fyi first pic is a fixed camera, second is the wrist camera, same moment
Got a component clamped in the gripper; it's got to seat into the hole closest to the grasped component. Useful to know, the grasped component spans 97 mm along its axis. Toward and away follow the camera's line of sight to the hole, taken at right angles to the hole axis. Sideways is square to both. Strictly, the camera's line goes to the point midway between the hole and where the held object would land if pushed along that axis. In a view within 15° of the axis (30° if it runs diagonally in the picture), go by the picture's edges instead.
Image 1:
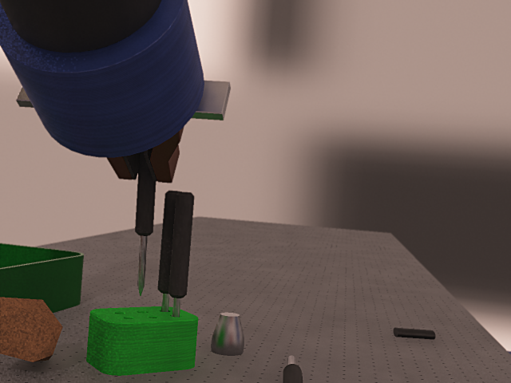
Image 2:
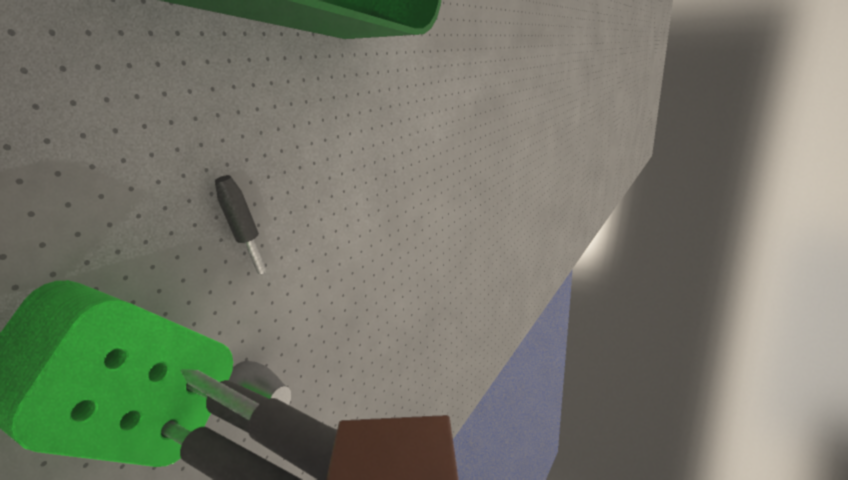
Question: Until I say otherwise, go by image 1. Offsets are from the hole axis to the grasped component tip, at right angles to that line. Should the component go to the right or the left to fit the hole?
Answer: It should go to the right.
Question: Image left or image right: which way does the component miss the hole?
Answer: Image left
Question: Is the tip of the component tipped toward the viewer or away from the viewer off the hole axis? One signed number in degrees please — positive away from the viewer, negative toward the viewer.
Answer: 3
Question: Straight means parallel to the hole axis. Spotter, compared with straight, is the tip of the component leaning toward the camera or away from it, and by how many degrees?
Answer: Away from the camera, 3°
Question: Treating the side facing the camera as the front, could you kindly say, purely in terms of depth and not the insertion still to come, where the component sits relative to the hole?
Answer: Behind it
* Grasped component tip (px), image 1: (140, 295)
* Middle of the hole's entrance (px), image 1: (142, 311)
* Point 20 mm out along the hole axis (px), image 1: (145, 277)
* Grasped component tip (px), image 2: (181, 370)
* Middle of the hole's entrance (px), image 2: (158, 372)
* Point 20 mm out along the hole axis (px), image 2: (201, 393)
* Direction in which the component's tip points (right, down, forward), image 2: [-0.83, -0.17, 0.54]
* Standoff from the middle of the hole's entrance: 8.8 mm
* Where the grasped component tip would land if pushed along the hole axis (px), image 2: (163, 361)
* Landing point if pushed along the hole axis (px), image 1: (139, 310)
